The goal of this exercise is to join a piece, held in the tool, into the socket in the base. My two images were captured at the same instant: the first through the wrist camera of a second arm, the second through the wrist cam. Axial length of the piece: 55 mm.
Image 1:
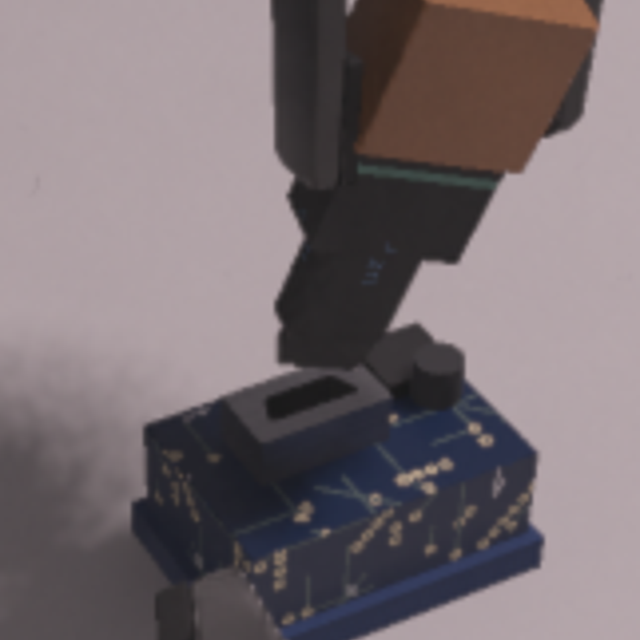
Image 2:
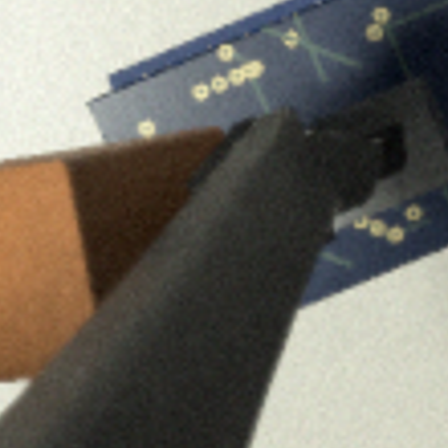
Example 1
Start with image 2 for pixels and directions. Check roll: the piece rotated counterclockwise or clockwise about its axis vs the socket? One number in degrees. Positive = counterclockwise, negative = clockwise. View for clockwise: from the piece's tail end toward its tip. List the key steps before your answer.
Across its tip, its midline runs from (336, 147) to (342, 183)
Matched to the socket, that would run from (332, 148) to (346, 182)
So it's rolled about 12° clockwise
=> -12
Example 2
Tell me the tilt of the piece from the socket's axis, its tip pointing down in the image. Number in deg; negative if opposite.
2
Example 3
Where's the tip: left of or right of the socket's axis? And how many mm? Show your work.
Tip at (339, 165), socket at (353, 166)
Gap along the axis ≈ 7.5 mm
Pushed straight in, it lands at (350, 152)
Its miss has a component of 2.4 px left
Scale that way ≈ 9.29 px/mm
Offset = 2.4 / 9.29 = 0.3 mm
=> left, 0.3 mm
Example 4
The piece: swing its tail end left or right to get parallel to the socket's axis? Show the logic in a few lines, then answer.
Tip at (339, 165)
50 mm back along its center line: (7, 267)
If it were straight, that would be at (226, 299)
The difference has a component of 229.9 px left
At about 13.82 px/mm, that's 229.9 / 13.82 = 16.6 mm
Its tail end leans asin(16.6 / 50) = 19° that way, so its tip points right
=> right
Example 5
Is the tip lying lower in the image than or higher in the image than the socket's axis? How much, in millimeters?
higher, 1.6 mm
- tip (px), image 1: (311, 358)
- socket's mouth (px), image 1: (306, 396)
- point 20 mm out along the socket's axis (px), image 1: (310, 271)
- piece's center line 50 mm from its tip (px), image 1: (473, 19)
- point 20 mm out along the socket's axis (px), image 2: (321, 207)
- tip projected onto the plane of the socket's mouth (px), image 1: (310, 403)
